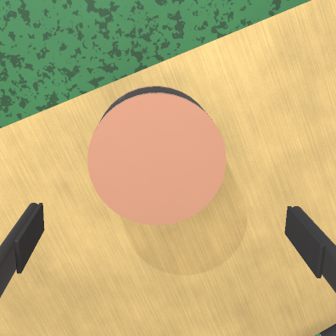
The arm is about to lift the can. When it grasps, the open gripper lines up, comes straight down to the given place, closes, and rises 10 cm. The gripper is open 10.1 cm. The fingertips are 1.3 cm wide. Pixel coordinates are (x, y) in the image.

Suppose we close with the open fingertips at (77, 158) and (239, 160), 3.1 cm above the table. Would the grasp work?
Yes
